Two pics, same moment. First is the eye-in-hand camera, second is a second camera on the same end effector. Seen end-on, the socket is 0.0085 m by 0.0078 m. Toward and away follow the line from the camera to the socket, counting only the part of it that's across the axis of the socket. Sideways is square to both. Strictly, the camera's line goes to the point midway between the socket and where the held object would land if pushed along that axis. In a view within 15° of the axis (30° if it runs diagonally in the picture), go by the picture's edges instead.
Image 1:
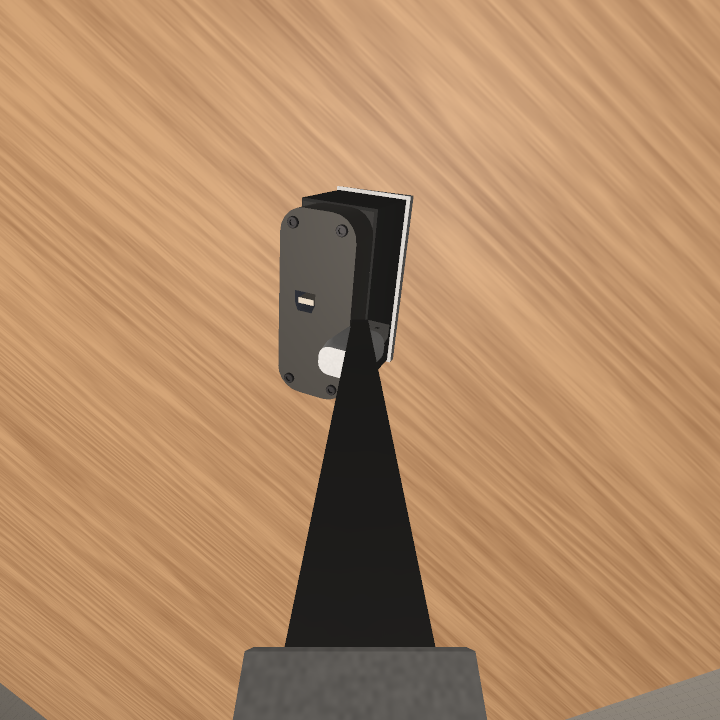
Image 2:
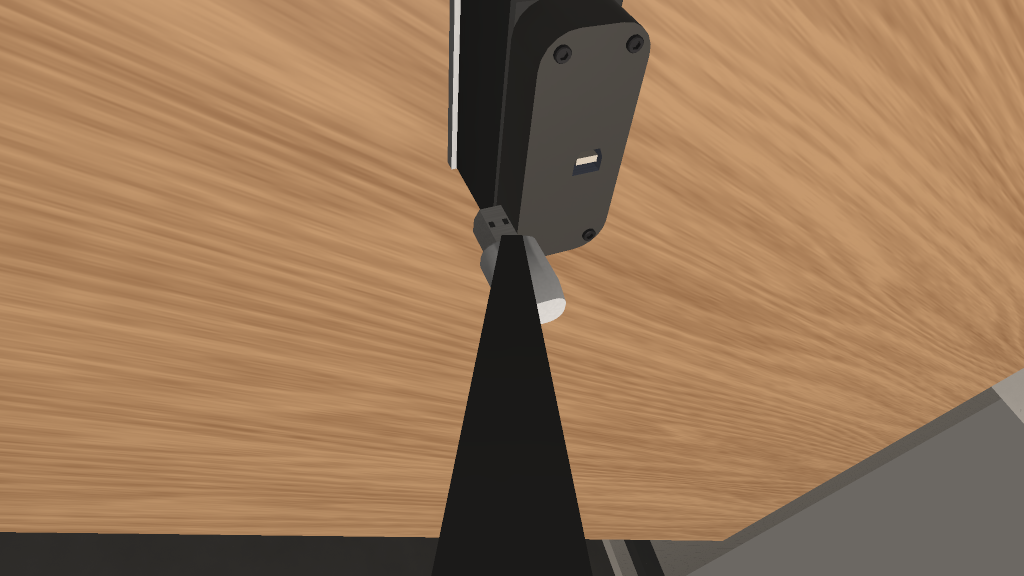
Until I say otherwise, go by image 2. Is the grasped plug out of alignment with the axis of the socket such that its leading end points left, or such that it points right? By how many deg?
1° right

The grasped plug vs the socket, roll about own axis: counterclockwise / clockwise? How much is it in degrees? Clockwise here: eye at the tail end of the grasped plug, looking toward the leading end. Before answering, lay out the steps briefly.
Across its leading end, its midline runs from (473, 220) to (503, 213)
Matched to the socket, that would run from (473, 220) to (503, 213)
So it's rolled about 0°
Answer: 0°

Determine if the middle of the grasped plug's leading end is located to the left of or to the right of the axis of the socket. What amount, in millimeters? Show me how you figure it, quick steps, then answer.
Leading end at (488, 217), socket at (588, 161)
Gap along the axis ≈ 12.1 mm
Pushed straight in, it lands at (471, 186)
Its miss has a component of 110.8 px left
Scale that way ≈ 3.81 px/mm
Offset = 110.8 / 3.81 = 29.1 mm
Answer: 29.1 mm left

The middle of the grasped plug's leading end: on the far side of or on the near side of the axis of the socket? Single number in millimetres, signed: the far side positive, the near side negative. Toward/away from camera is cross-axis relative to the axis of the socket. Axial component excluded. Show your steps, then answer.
Image 2: leading end at (488, 217), socket at (588, 161)
Image 1: leading end at (377, 332), socket at (304, 302)
Let g be the gap along the axis, d the offset away from image 2's camera, and s the offset to the right in image 2
s ≈ -29.1 mm
In image 2 it looks -4.5 mm out along the axis: 0.75 g + 0.65 d + 0.07 s = -4.5
In image 1 it looks 20.5 mm across the axis (down is positive): -0.99 d - 0.1 s = 20.5
Solving: g = 12.1 mm, d = -17.8 mm
Answer: -17.8

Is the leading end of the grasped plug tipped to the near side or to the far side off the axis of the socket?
near side

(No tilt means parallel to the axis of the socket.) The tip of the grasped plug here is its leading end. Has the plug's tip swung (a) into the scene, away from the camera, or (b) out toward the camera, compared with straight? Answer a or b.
b
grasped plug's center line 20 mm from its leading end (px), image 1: (353, 351)
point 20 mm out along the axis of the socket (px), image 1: (276, 318)
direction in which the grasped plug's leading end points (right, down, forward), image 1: [0.39, -0.33, 0.86]
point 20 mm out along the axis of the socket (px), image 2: (624, 209)
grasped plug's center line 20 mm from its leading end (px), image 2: (520, 277)
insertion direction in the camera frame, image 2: [-0.39, -0.71, 0.58]
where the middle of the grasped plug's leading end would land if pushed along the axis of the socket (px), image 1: (389, 321)

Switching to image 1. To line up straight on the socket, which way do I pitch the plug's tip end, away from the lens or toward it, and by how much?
Toward the lens, 2°
